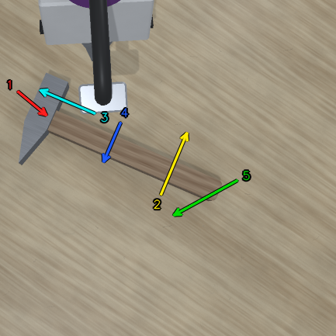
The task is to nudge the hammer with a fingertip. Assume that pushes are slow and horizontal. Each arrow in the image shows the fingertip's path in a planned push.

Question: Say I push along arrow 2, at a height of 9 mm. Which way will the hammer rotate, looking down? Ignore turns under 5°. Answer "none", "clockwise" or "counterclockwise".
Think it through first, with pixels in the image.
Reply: The push goes from (161, 194) to (186, 133).
In the image, it goes mostly up.
The center of mass is at (53, 118).
The push's line passes right of the center of mass.
Pushing up, right of the center of mass, turns it counterclockwise.
Answer: counterclockwise
